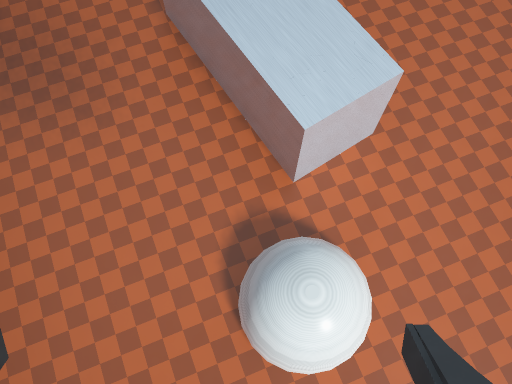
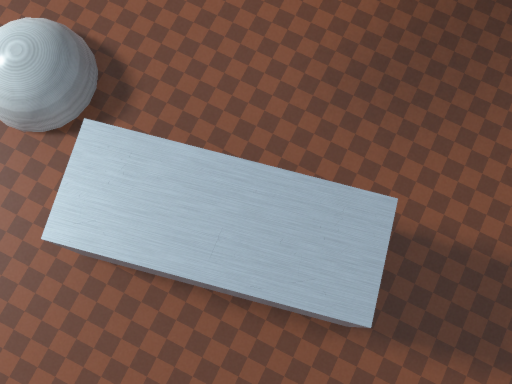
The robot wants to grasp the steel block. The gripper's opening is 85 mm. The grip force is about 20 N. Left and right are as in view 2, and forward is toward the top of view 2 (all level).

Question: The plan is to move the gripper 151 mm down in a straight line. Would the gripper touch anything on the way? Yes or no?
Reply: Yes
